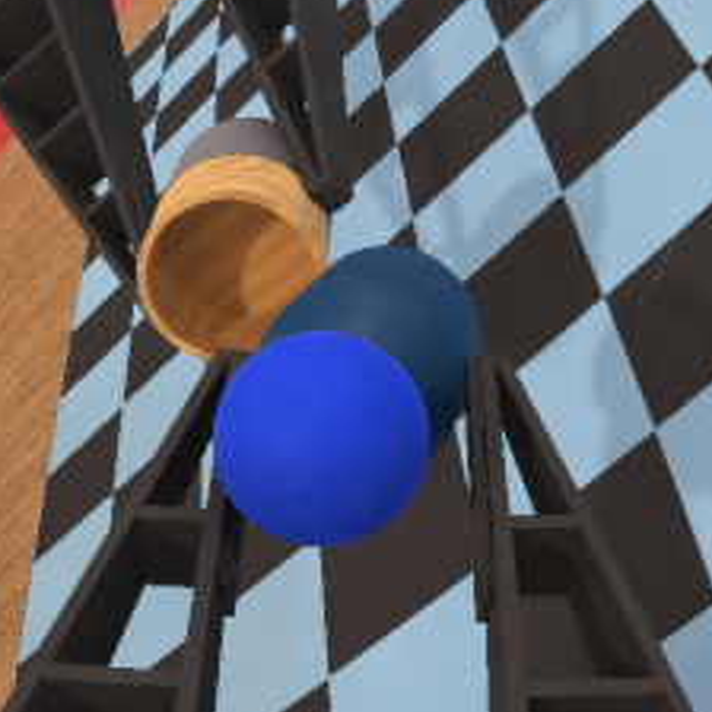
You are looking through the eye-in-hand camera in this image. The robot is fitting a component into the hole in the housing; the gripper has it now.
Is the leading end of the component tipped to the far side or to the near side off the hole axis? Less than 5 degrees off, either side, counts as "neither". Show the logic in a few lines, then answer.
Leading end at (389, 334)
50 mm back along its center line: (308, 457)
If it were straight, that would be at (393, 560)
The difference has a component of 83.5 px to the near side
At about 8.98 px/mm, that's 83.5 / 8.98 = 9.3 mm
Its back end leans asin(9.3 / 50) = 11° that way, so its leading end points to the far side
So: Far side
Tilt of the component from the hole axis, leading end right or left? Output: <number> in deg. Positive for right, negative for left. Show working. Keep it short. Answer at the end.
Leading end at (389, 334)
50 mm back along its center line: (308, 457)
If it were straight, that would be at (393, 560)
The difference has a component of 97.3 px left
At about 10.72 px/mm, that's 97.3 / 10.72 = 9.1 mm
Its back end leans asin(9.1 / 50) = 10° that way, so its leading end points right
So: 10
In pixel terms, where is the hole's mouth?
(230, 279)
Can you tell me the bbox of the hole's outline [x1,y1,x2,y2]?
[146, 199, 316, 356]
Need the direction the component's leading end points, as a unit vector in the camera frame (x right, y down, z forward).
[0.21, -0.12, 0.97]
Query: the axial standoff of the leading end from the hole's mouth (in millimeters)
15.5 mm
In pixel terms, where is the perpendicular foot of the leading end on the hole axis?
(218, 327)
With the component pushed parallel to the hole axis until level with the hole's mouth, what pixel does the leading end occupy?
(388, 286)
